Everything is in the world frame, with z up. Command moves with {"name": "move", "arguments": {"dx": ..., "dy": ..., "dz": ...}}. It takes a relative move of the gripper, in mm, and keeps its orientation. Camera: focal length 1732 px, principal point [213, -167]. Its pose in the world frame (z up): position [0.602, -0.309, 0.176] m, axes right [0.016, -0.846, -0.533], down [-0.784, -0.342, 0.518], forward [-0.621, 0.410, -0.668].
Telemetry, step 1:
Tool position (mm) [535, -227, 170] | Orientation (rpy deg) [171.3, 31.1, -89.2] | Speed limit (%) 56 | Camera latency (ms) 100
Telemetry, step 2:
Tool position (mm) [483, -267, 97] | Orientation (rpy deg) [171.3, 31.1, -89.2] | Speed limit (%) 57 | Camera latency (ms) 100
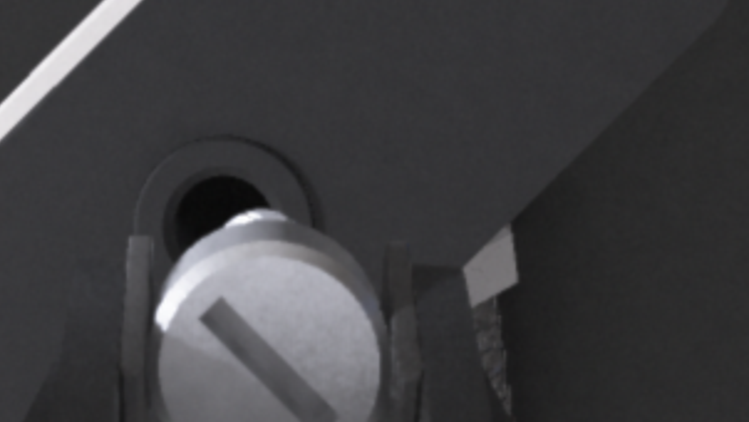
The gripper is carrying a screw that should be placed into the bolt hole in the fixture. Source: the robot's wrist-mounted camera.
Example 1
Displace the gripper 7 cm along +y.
{"name": "move", "arguments": {"dx": 0, "dy": 70, "dz": 0}}

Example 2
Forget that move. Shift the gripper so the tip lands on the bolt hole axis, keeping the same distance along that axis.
{"name": "move", "arguments": {"dx": -3, "dy": 2, "dz": 4}}
